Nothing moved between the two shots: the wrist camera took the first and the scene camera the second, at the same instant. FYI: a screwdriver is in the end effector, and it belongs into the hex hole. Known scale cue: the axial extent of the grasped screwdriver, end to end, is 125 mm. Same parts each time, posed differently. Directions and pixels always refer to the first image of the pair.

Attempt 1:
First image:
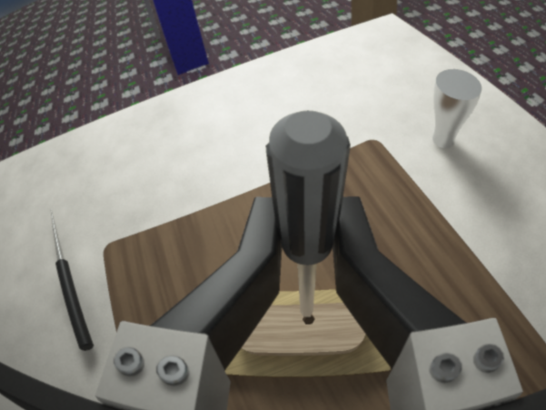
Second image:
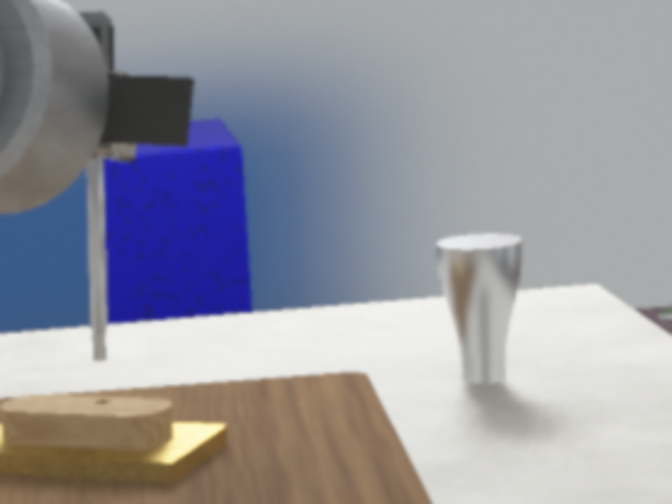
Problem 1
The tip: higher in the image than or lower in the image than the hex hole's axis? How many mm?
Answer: 0.0 mm
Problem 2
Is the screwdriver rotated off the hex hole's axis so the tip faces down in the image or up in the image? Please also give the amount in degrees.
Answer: 0 degrees
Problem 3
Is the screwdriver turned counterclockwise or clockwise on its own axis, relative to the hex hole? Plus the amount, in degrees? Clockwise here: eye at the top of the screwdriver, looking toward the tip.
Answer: clockwise, 1 degree
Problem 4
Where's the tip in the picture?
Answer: [306, 311]
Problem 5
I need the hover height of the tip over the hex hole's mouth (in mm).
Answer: 15.8 mm

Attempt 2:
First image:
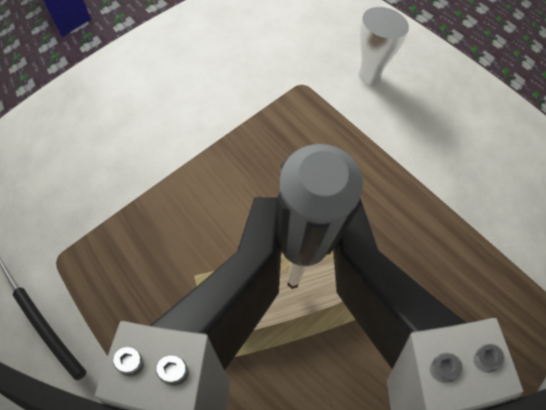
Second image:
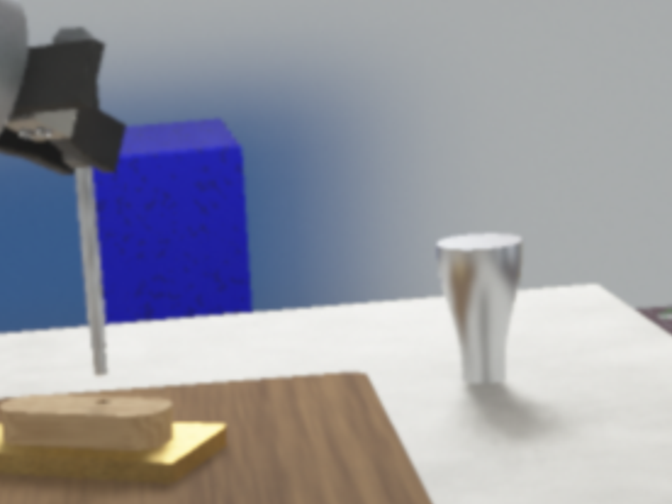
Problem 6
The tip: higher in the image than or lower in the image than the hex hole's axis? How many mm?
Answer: higher, 0.2 mm
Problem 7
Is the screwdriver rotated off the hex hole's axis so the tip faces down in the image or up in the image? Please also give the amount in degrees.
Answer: 0 degrees
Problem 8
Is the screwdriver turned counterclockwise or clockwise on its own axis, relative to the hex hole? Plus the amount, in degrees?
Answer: 0 degrees
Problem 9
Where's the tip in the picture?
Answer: [293, 280]
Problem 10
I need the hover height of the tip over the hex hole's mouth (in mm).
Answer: 10.4 mm

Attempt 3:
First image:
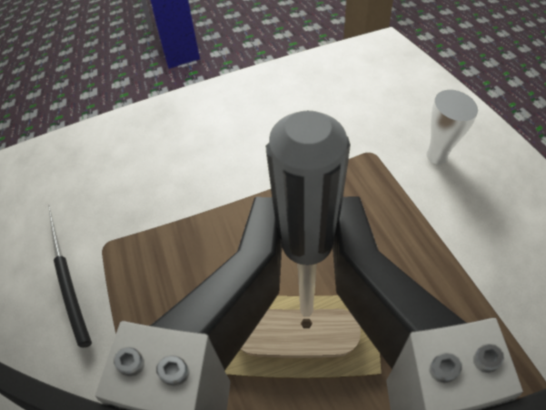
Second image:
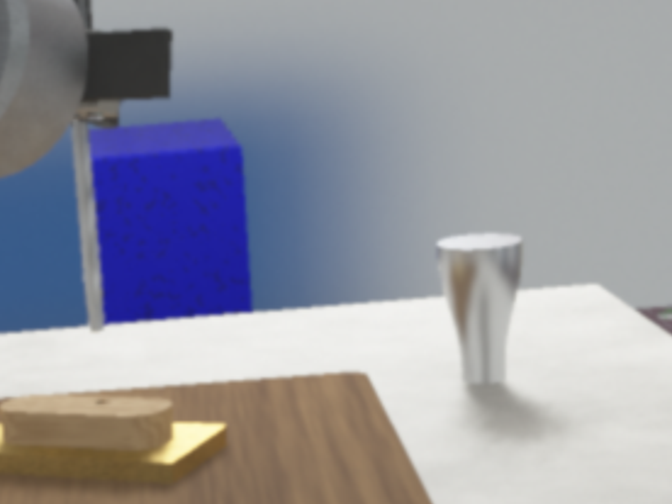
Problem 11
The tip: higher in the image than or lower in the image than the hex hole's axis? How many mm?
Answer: 0.0 mm
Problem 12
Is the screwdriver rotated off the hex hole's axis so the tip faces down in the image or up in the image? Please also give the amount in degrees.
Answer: 0 degrees
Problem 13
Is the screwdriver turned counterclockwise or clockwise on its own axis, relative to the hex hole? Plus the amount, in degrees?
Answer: 0 degrees
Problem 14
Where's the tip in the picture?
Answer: [306, 311]
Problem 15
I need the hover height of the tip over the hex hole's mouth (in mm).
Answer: 26.7 mm

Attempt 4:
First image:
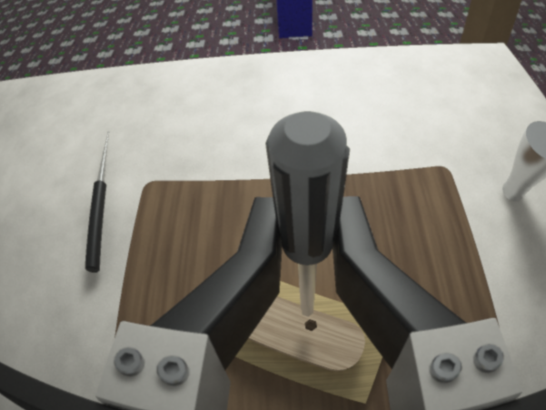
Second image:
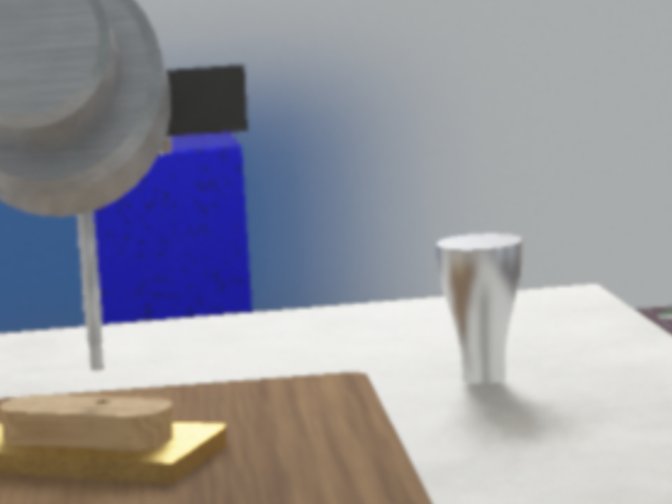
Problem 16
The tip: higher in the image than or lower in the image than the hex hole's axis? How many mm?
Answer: higher, 4.9 mm
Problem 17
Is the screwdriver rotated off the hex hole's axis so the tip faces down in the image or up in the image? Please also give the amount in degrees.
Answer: down, 1 degree
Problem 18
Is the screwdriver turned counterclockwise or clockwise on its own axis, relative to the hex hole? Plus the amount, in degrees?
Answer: counterclockwise, 1 degree
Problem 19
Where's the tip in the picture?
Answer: [307, 311]
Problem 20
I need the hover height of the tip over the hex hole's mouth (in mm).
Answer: 11.0 mm
